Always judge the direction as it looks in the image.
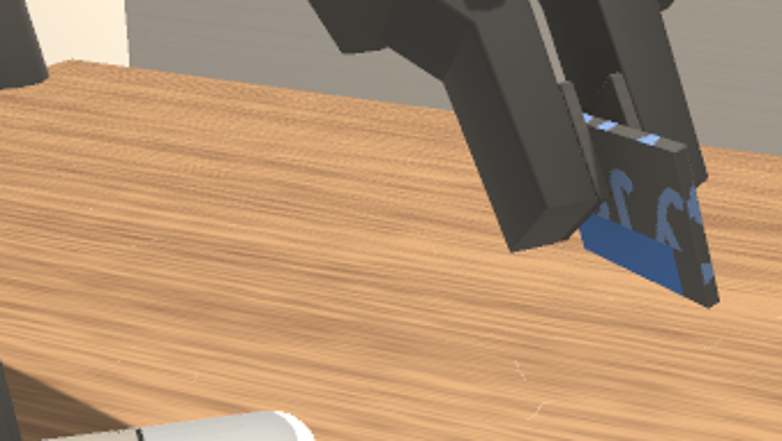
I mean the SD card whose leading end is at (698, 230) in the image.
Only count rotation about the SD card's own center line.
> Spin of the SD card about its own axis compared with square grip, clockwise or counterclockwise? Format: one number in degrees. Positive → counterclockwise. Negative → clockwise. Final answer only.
15.7
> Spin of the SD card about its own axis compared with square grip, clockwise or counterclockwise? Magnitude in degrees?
15.7 degrees counterclockwise
